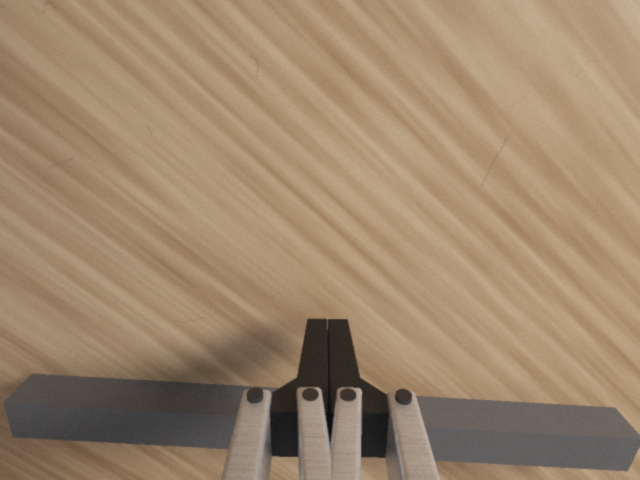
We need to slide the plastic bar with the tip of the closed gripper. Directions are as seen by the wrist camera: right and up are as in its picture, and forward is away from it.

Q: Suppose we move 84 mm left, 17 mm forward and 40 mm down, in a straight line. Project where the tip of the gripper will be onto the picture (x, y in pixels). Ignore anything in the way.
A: (123, 424)

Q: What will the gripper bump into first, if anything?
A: The plastic bar
